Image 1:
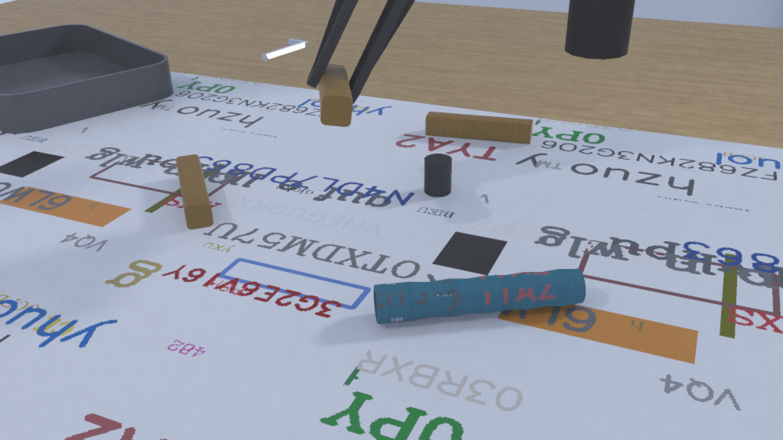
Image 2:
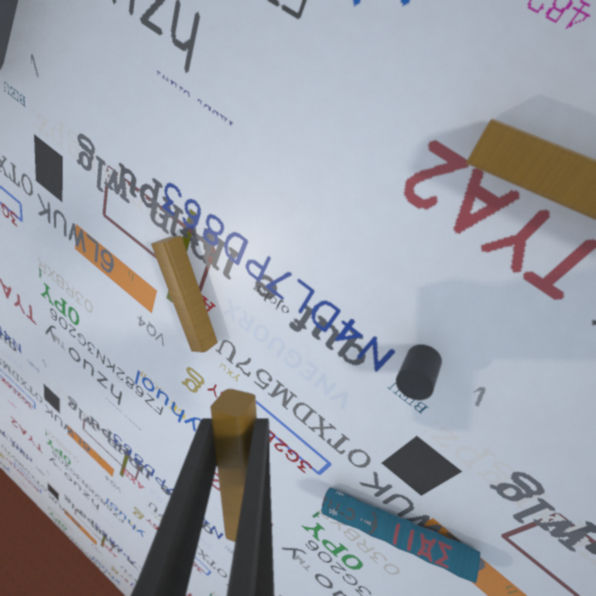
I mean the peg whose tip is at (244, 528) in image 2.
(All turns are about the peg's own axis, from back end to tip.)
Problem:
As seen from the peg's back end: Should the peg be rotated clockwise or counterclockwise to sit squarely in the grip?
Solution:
Counterclockwise
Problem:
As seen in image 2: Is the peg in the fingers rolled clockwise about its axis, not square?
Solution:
Yes
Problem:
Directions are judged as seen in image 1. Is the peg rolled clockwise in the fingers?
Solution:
No
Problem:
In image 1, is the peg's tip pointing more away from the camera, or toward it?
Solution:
Toward
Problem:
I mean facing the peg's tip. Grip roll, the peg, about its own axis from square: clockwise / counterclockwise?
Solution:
Counterclockwise
